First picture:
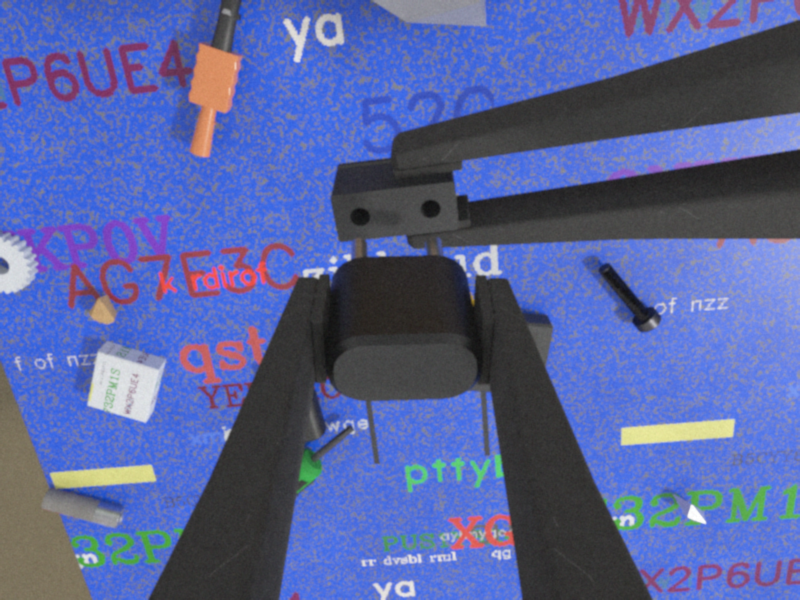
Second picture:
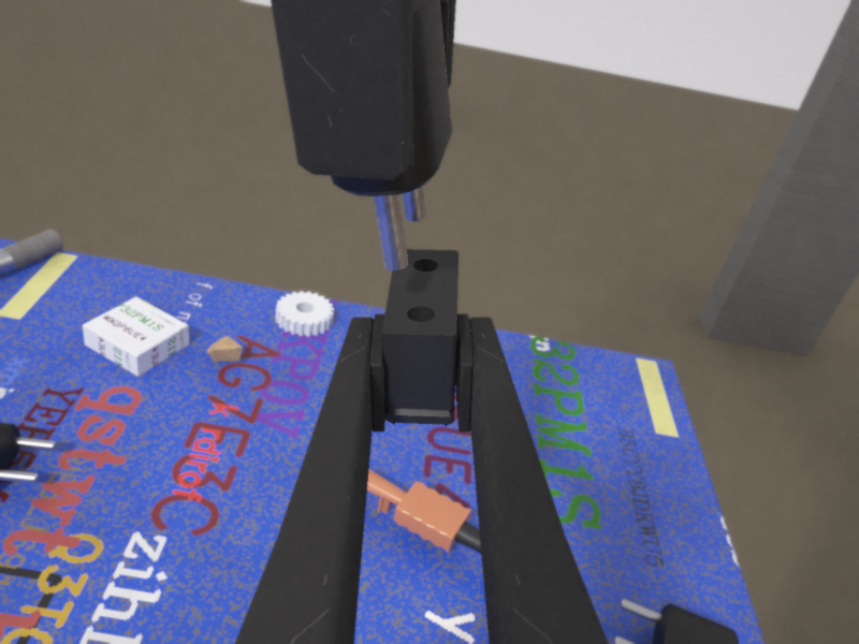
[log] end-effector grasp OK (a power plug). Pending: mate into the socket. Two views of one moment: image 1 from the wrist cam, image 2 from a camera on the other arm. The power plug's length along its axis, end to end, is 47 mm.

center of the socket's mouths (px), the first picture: x=395, y=213
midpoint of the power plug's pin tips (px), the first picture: x=396, y=243
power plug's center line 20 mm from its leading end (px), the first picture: x=399, y=292
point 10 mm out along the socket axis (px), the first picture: x=394, y=230
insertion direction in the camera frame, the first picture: [0.02, -0.55, 0.83]
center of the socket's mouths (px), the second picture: x=423, y=288
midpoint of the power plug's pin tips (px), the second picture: x=407, y=240
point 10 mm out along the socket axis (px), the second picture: x=423, y=245
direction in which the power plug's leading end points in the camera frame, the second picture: [0.11, 0.80, 0.59]
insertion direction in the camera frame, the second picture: [0.00, 0.83, 0.56]
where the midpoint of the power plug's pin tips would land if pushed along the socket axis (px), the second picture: x=407, y=287
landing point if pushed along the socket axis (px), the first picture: x=396, y=223
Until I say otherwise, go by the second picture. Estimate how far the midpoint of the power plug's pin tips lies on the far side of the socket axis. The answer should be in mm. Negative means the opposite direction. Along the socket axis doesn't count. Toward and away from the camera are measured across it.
0
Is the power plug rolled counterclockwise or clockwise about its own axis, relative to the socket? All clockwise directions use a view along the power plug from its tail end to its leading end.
clockwise
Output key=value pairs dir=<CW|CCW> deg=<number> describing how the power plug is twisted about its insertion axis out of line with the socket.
dir=CW deg=7
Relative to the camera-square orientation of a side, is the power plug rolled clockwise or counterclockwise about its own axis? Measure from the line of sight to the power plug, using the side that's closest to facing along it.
clockwise
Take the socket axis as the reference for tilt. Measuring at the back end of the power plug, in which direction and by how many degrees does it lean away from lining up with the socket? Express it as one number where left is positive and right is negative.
+6°
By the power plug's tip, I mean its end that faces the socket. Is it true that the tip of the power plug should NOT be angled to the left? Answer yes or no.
no
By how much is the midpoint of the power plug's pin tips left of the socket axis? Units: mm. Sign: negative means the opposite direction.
3
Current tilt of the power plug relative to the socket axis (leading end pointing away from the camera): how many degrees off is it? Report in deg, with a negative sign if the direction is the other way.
2
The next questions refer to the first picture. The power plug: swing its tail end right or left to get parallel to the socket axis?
left
